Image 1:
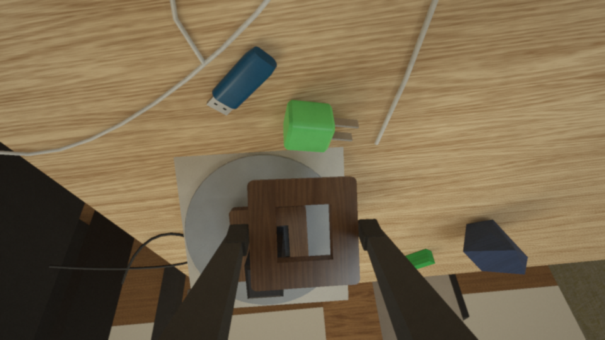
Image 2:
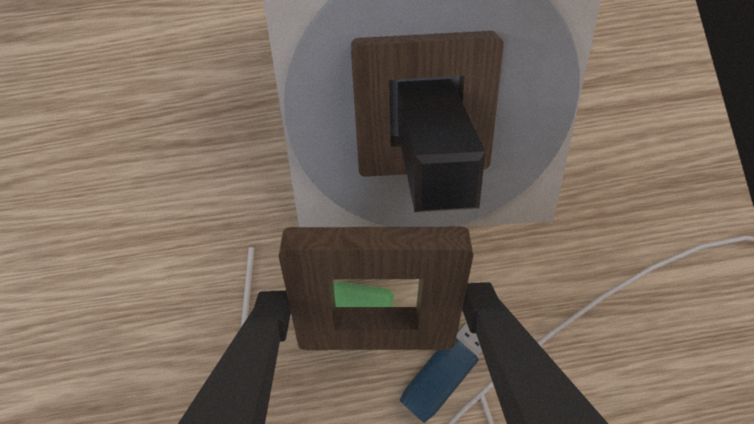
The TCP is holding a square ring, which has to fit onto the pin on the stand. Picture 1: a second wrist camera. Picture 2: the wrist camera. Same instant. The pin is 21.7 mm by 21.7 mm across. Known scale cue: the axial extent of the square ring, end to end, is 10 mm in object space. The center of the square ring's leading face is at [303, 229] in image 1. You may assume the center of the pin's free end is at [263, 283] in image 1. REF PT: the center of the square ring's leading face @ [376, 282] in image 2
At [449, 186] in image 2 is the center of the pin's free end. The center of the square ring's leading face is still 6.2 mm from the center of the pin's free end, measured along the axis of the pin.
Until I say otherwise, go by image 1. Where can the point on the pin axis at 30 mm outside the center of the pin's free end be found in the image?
[258, 315]

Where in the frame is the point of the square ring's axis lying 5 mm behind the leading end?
[303, 231]

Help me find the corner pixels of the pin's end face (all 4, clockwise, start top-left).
[247, 270], [277, 268], [279, 295], [250, 297]

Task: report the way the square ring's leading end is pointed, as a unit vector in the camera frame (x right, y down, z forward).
[-0.08, -0.02, 1.00]

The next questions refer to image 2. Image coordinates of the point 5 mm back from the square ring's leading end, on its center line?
[376, 294]

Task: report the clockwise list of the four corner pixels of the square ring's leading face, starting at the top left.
[281, 226], [470, 225], [450, 327], [301, 327]

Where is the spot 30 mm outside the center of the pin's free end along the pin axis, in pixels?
[469, 247]

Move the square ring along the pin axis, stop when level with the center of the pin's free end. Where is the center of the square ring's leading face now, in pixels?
[375, 270]

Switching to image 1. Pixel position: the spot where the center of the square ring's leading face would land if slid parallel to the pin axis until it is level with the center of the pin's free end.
[302, 225]

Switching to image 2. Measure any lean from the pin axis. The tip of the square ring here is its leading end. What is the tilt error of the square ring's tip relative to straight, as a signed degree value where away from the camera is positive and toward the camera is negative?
-9°

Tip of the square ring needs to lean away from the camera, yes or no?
Yes

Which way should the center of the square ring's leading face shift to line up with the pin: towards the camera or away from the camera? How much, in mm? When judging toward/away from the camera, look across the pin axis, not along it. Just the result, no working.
towards, 30.1 mm

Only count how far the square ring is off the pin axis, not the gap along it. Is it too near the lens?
No

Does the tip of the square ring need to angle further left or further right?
Further left

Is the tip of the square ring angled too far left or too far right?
Too far right

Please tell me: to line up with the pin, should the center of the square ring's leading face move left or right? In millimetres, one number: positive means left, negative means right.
-29.5

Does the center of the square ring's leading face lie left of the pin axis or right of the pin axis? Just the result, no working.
left

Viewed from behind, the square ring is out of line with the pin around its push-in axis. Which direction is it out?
Clockwise

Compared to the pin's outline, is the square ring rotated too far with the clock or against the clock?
with
